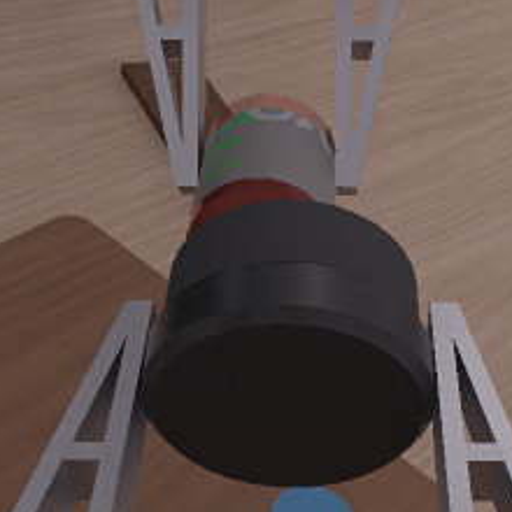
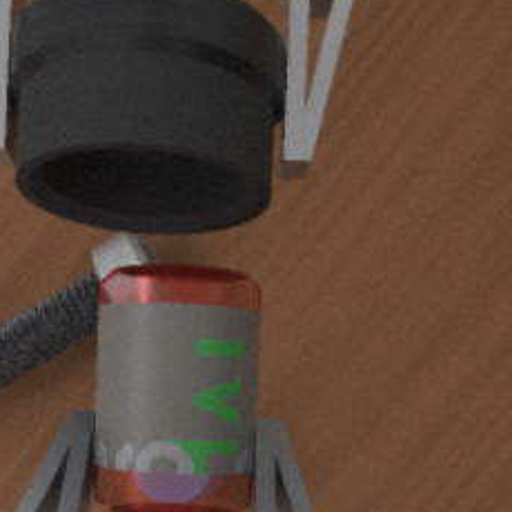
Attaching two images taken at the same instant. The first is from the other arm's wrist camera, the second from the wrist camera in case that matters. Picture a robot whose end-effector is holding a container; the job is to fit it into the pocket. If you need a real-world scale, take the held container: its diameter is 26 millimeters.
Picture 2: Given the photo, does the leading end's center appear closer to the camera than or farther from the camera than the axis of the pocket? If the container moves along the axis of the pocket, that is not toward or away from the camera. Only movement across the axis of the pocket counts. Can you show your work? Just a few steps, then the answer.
Picture 2: leading end at (182, 273), pocket at (144, 195)
Picture 1: leading end at (259, 261), pocket at (293, 295)
Let g be the gap along the axis, d the offset away from picture 2's camera, and s the offset to the right in picture 2
s ≈ 6.6 mm
In picture 2 it looks 11.5 mm out along the axis: 0.94 g + 0.33 d - 0.01 s = 11.5
In picture 1 it looks 5.5 mm out along the axis: 0.72 g - 0.69 d - 0.09 s = 5.5
Solving: g = 11.3 mm, d = 2.9 mm
Answer: Farther
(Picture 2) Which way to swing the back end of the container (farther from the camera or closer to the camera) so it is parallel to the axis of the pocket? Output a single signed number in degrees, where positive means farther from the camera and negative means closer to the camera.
-8
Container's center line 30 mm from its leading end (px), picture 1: (269, 171)
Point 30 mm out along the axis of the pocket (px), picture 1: (298, 176)
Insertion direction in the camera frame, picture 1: [0.00, 0.77, -0.63]
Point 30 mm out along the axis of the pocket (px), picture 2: (135, 385)
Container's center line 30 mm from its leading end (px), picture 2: (174, 459)
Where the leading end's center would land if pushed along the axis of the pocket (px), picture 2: (185, 204)
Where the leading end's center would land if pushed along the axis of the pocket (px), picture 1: (255, 309)
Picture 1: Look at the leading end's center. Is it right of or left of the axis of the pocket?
Left
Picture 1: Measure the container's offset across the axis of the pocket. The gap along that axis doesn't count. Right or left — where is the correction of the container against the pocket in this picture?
Right
